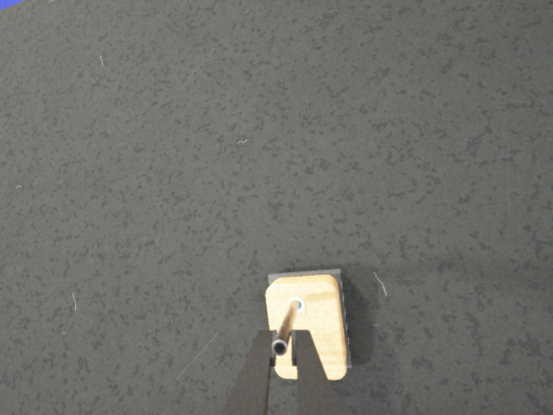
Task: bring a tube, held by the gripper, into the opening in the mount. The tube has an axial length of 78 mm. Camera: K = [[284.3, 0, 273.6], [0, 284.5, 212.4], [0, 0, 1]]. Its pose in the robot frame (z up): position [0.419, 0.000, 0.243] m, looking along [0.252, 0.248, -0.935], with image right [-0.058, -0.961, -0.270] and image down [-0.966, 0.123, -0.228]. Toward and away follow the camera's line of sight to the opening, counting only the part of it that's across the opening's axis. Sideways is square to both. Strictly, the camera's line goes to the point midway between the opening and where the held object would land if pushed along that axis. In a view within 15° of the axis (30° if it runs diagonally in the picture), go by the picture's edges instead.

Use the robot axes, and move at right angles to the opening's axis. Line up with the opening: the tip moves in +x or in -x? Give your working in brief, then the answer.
Move right ≈ 1.7 mm, along [-0.54, -0.83, -0.14]
Move away from the camera ≈ 3.1 mm, along [-0.81, 0.56, -0.21]
x: 1.7 × -0.54 + 3.1 × -0.81 = -3.4 mm
So: -x
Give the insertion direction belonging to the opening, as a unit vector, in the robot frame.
[0.25, 0.00, -0.97]
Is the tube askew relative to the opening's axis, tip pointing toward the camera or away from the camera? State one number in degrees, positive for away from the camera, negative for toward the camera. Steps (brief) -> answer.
If it were straight, the tube would be seen about 22° from end-on
It's seen about 13° from end-on
Its rear end leans 22 - 13 = 9° toward the camera, so its tip points away from the camera
So: +9
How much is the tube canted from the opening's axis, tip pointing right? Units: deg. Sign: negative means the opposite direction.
-2
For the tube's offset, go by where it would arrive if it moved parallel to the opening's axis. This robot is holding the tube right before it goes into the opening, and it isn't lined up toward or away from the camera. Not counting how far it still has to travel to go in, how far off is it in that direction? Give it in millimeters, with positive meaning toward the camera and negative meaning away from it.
+3.1 mm
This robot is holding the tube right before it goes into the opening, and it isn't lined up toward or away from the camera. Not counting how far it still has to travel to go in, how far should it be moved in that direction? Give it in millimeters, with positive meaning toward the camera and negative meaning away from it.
-3.1 mm
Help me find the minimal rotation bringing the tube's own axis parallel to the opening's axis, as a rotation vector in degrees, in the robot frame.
[-6, -6, -2]
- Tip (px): x=294, y=304
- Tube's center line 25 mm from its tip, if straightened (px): x=286, y=318
